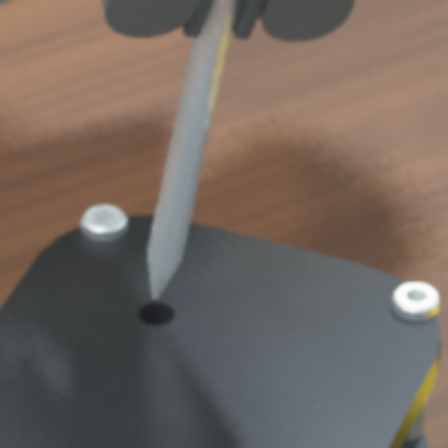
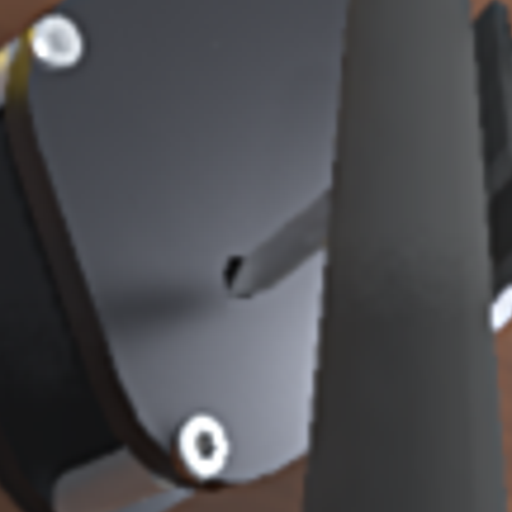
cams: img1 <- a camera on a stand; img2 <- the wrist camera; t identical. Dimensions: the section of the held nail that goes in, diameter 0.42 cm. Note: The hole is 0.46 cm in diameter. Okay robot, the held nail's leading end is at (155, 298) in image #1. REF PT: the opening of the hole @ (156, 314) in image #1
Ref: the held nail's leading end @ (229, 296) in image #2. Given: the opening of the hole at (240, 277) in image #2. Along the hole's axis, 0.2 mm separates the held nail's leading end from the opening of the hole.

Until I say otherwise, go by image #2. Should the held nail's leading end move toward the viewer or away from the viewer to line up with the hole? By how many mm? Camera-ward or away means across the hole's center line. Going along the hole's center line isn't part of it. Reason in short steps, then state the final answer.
Image #2: tip at (229, 296), hole at (240, 277)
Image #1: tip at (155, 298), hole at (156, 314)
Let g be the gap along the axis, d the offset away from image #2's camera, and s the offset downward in image #2
s ≈ 1.2 mm
In image #2 it looks -1.7 mm out along the axis: 0.7 g + 0.72 d = -1.7
In image #1 it looks 1.9 mm out along the axis: 0.79 g - 0.57 d + 0.23 s = 1.9
Solving: g = 0.2 mm, d = -2.6 mm
So: away, 2.6 mm

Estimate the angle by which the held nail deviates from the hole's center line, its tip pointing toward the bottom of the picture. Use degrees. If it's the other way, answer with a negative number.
+9

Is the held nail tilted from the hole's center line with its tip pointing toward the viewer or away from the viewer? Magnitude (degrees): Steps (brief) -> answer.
Tip at (229, 296)
10 mm back along its center line: (280, 254)
If it were straight, that would be at (293, 266)
The difference has a component of 6.4 px toward the viewer
At about 7.04 px/mm, that's 6.4 / 7.04 = 0.9 mm
Its tail end leans asin(0.9 / 10) = 5° that way, so its tip points away from the viewer
So: away, 5°

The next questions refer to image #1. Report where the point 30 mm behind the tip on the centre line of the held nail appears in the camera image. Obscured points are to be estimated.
(200, 90)

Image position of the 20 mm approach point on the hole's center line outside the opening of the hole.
(157, 178)

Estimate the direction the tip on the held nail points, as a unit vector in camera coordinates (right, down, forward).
[-0.20, 0.72, 0.67]

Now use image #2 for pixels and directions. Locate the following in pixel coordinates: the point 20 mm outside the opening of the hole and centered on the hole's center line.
(370, 215)

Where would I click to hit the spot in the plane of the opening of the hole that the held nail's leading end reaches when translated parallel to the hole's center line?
(227, 296)

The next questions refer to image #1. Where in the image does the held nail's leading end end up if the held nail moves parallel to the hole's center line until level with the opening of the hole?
(155, 299)

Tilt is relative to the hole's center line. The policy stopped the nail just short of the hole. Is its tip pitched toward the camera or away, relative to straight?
Its tip is pitched toward the camera.
